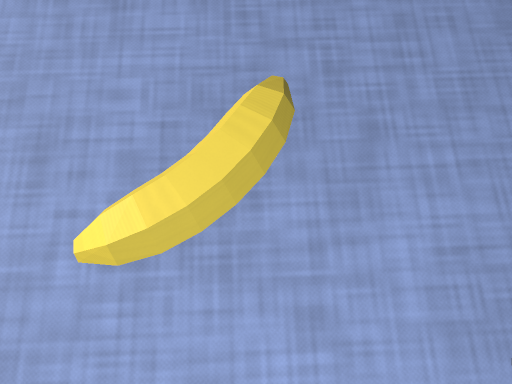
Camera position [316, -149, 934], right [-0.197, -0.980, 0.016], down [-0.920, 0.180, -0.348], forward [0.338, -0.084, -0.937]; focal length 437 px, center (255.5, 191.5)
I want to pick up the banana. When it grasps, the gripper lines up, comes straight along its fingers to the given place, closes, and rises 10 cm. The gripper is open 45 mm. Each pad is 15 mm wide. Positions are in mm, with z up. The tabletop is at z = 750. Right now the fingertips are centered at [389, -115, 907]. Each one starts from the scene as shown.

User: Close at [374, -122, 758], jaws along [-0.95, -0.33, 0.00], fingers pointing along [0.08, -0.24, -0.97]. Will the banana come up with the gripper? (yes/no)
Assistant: yes

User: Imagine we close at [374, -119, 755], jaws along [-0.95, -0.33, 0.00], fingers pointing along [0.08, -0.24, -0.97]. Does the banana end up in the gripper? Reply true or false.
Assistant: true

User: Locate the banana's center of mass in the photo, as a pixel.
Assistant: [204, 173]

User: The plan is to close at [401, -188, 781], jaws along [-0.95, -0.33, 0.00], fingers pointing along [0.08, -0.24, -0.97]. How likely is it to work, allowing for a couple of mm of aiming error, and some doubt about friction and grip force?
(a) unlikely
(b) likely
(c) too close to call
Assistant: a

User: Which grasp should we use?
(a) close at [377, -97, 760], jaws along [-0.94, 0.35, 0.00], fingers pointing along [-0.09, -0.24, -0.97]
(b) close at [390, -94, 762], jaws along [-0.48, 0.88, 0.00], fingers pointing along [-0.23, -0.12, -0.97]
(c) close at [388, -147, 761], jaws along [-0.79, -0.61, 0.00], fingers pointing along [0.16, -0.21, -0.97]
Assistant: (c)

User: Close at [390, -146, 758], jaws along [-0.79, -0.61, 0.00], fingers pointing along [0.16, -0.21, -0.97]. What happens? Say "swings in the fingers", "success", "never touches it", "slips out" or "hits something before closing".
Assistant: success

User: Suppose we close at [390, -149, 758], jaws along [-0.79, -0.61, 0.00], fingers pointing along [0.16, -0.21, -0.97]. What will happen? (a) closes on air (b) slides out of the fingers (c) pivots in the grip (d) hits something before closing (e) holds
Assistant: e
